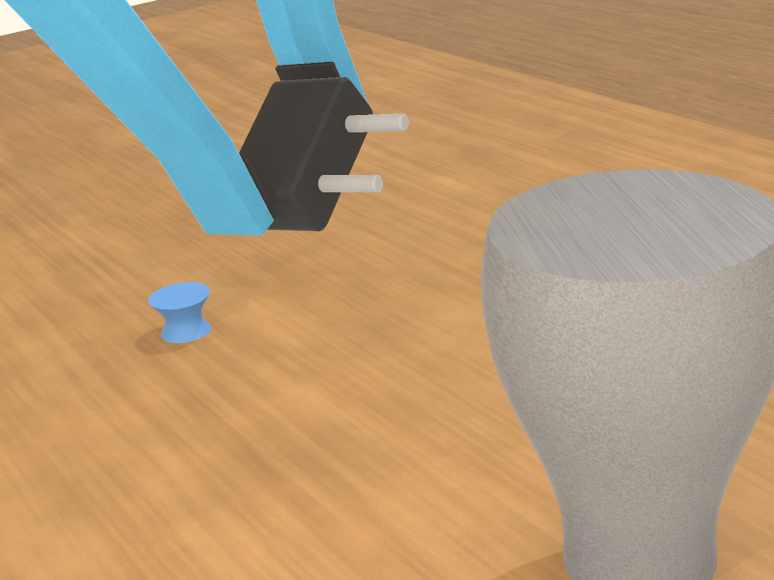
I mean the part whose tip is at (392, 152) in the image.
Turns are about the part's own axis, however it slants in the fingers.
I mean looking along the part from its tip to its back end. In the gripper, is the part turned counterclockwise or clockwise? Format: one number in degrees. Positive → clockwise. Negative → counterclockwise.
-17
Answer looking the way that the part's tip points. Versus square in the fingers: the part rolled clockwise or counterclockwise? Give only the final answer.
clockwise
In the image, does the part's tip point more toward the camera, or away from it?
toward
